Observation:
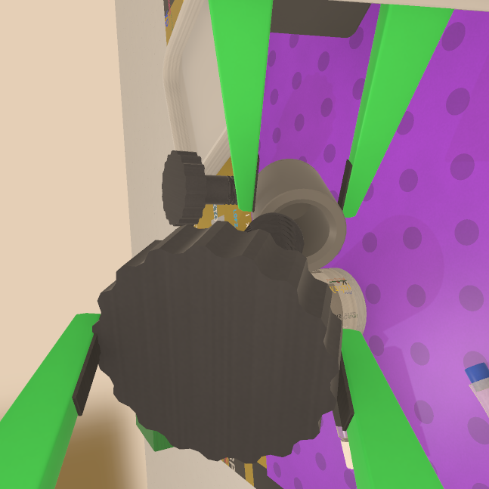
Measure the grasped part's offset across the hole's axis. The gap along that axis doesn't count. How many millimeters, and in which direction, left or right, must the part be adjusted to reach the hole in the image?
8.7 mm, right

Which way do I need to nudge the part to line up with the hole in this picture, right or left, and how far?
Right, 8.7 mm

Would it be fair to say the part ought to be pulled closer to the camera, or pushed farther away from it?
pushed

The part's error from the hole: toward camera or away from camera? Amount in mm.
Toward camera, 3.2 mm.

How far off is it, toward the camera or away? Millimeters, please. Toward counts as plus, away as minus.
+3.2 mm

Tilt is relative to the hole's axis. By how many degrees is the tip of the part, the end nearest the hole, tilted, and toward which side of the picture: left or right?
14° to the right

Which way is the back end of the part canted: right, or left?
It's canted left.

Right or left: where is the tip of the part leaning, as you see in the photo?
right

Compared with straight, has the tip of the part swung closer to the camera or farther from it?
farther
